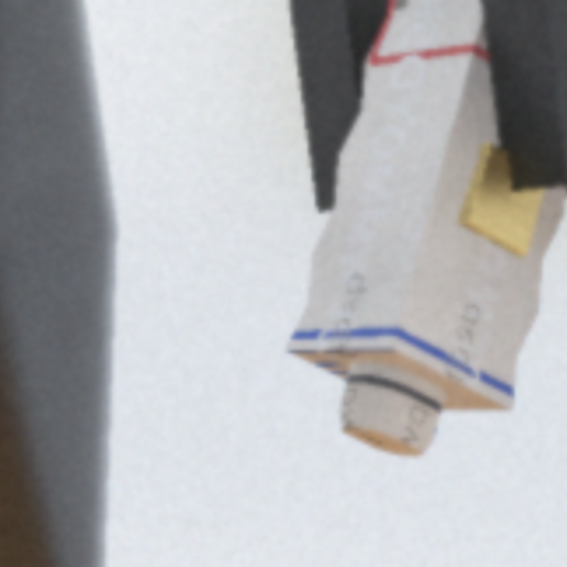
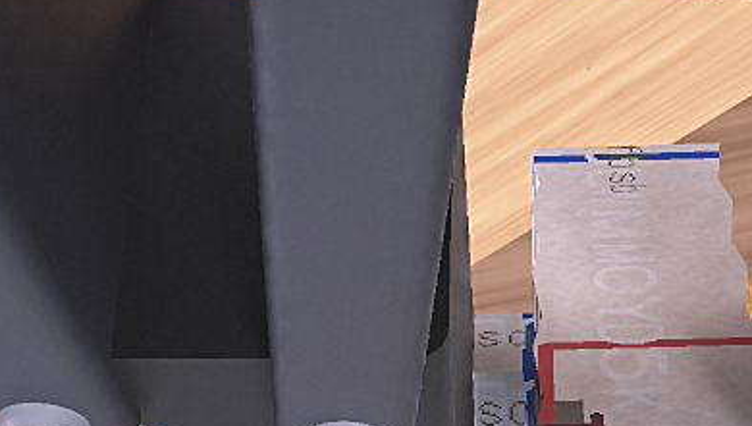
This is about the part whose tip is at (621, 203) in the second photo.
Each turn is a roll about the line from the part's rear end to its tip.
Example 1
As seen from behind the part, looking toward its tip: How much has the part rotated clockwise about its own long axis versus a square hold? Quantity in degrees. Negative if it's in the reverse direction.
-2
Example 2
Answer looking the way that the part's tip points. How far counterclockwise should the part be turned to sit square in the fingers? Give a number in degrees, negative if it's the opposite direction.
-2
